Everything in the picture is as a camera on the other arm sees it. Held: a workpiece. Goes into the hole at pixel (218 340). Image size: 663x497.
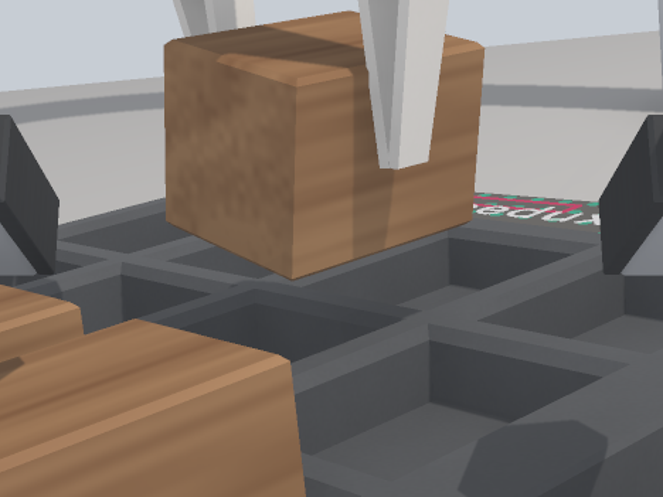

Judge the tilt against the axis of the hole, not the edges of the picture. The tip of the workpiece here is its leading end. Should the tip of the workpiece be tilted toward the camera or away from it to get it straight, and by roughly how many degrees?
Toward the camera, 9°

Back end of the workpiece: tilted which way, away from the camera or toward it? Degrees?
Toward the camera, 9°

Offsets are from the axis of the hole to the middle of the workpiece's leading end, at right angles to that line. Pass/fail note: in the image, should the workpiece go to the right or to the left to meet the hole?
To the left

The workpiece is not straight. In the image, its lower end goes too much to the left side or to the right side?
left

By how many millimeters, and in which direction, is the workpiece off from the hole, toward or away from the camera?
2.0 mm toward the camera

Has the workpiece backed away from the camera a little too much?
No
